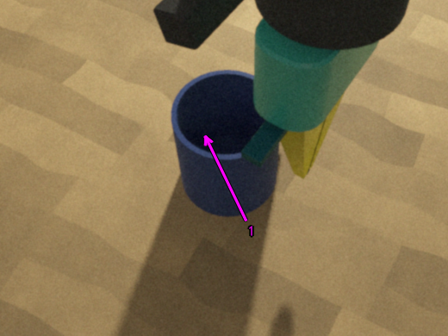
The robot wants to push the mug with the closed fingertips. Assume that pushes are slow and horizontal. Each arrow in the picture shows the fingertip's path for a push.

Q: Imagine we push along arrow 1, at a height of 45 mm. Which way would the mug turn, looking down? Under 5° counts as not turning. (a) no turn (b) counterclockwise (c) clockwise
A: c
